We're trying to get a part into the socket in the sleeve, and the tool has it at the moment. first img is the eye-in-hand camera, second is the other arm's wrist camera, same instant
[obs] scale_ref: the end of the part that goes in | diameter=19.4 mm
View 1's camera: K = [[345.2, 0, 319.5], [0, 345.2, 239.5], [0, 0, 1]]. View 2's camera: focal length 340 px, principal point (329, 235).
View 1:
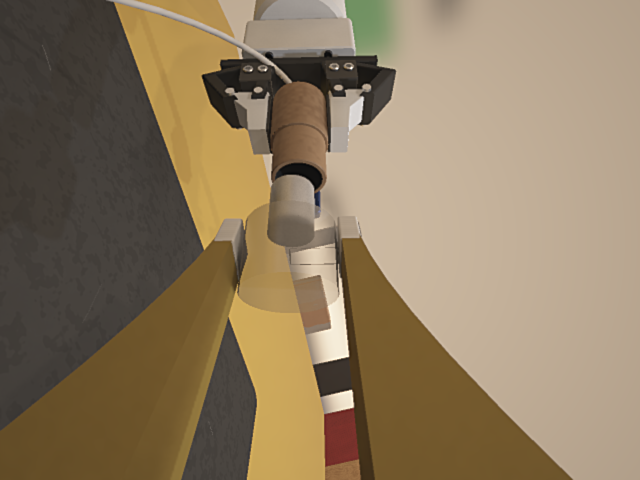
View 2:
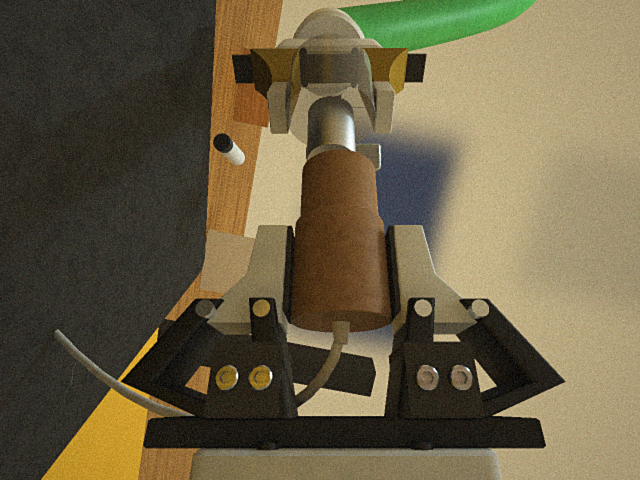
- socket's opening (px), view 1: (299, 179)
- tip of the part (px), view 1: (292, 189)
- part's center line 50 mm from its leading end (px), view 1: (288, 292)
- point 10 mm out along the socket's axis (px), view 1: (298, 196)
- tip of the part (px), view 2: (331, 160)
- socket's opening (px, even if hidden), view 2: (338, 173)
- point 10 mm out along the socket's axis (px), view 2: (338, 151)
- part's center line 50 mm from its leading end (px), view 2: (330, 74)
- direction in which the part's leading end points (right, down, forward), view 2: [0.01, 0.89, -0.46]
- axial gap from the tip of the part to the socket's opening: 10 mm
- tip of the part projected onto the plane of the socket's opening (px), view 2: (331, 181)
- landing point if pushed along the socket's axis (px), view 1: (292, 172)

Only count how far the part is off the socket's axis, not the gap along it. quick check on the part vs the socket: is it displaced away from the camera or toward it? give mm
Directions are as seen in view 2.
away from the camera, 5 mm

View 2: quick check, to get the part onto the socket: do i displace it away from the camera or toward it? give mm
toward the camera, 5 mm

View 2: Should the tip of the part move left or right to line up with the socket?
right

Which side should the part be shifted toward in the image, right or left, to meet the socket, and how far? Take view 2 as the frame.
Right, 3 mm

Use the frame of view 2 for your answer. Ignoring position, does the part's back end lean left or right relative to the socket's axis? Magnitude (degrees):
left, 0.5 degrees

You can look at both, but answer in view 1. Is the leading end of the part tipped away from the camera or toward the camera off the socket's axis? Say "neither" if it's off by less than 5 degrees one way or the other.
neither

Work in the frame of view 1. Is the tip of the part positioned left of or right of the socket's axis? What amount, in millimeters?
left, 3 mm

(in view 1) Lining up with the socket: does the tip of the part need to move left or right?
right
